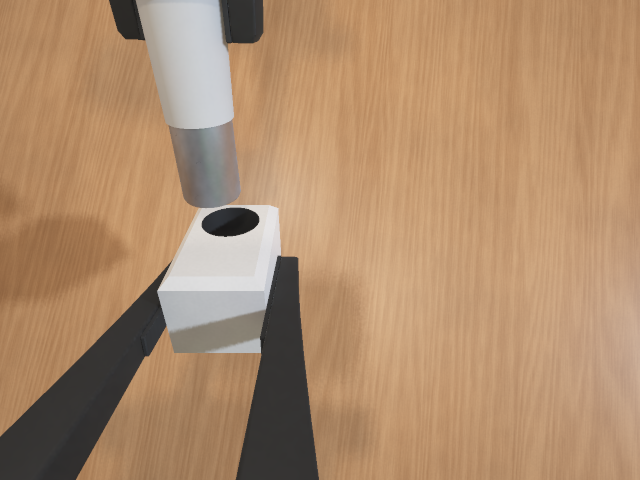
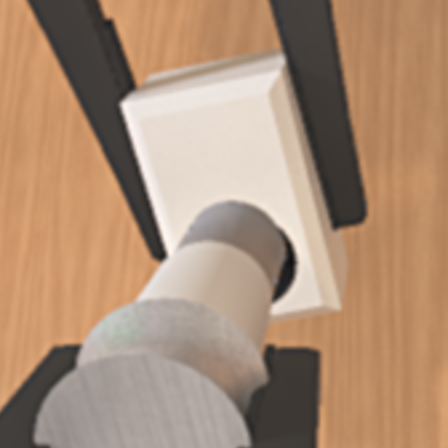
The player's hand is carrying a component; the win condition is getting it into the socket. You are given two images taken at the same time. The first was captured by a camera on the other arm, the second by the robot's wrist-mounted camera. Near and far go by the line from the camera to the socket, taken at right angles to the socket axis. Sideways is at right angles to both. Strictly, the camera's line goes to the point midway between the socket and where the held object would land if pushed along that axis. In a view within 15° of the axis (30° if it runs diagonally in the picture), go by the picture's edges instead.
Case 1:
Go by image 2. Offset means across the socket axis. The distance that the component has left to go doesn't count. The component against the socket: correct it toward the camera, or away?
away
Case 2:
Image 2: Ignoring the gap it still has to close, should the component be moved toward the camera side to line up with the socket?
No
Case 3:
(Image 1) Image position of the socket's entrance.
[230, 221]
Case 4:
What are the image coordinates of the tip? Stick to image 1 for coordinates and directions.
[212, 195]
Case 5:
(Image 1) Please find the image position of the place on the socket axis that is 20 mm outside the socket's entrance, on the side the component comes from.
[221, 150]
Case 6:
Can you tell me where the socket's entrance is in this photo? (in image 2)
[246, 262]
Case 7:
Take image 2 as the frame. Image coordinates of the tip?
[235, 246]
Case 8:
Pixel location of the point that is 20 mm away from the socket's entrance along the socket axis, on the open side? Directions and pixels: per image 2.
[225, 316]
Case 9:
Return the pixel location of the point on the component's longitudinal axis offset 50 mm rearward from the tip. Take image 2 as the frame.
[158, 419]
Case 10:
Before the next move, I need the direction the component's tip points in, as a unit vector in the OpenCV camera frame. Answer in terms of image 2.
[0.01, -0.39, 0.92]
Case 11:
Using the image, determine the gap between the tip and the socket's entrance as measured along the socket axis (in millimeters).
11.2 mm
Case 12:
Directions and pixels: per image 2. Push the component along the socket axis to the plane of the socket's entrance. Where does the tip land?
[247, 219]
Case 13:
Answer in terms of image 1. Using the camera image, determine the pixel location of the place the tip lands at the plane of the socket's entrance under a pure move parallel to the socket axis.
[218, 234]
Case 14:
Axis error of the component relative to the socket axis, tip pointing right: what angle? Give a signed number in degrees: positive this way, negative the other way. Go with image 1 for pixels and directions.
0.3
